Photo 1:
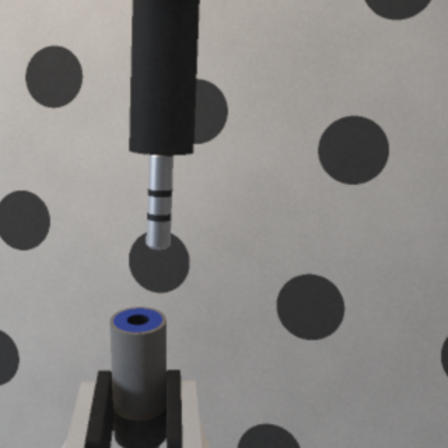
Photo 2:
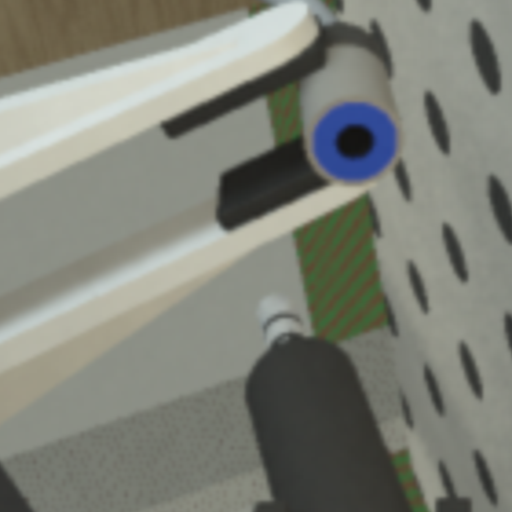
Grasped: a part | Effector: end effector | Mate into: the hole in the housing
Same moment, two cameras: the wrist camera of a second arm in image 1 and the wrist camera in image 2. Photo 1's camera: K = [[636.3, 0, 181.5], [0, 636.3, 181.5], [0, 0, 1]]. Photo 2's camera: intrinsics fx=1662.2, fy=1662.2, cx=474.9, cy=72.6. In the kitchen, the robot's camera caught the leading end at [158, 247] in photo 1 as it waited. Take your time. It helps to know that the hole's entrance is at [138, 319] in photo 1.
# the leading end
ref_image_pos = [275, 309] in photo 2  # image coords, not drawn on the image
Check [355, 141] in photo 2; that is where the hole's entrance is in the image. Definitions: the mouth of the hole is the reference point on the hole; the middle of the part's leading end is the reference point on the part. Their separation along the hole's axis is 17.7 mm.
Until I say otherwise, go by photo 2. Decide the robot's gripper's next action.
Tilt the part's rear end 7° left, pivoting on its leading end. Shift the part 0.92 cm right and 0.75 cm towards the camera. Then push it straight in.
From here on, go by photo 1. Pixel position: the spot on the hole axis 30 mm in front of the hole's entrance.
[133, 147]
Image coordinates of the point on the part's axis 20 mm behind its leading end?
[162, 108]
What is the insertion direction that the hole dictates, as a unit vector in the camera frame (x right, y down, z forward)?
[0.00, 0.96, 0.28]
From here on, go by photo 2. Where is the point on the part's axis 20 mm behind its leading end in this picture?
[314, 425]
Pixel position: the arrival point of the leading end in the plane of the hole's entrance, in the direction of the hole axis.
[270, 223]
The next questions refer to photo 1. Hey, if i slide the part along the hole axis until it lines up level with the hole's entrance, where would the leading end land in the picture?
[159, 355]
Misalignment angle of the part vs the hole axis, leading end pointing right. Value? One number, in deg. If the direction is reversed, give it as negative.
-3
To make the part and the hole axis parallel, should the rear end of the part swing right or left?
left
